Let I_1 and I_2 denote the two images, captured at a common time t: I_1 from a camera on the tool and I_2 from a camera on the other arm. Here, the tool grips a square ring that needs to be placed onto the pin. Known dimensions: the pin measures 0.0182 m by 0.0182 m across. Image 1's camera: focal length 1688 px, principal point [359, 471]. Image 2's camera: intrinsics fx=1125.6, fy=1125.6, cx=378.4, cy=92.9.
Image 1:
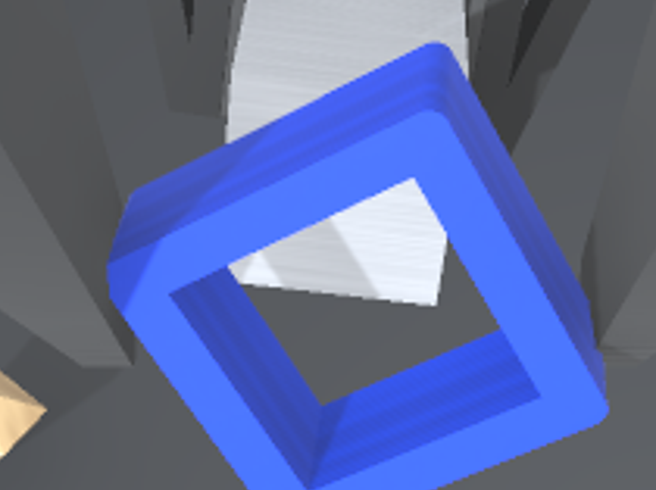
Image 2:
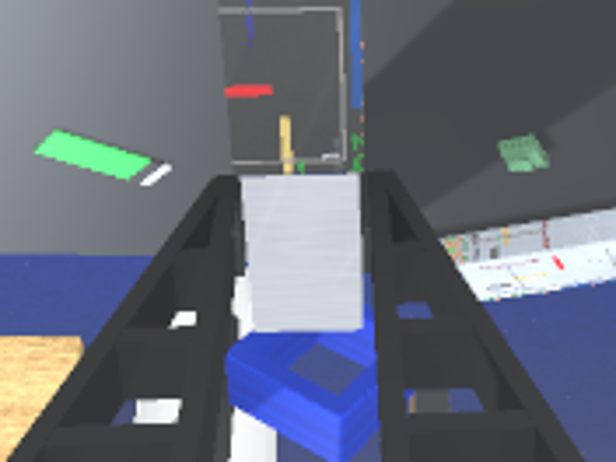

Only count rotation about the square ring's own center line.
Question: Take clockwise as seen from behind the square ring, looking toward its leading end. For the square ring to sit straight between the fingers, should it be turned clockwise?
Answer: yes
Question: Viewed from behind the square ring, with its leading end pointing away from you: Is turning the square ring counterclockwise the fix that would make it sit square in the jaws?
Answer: no
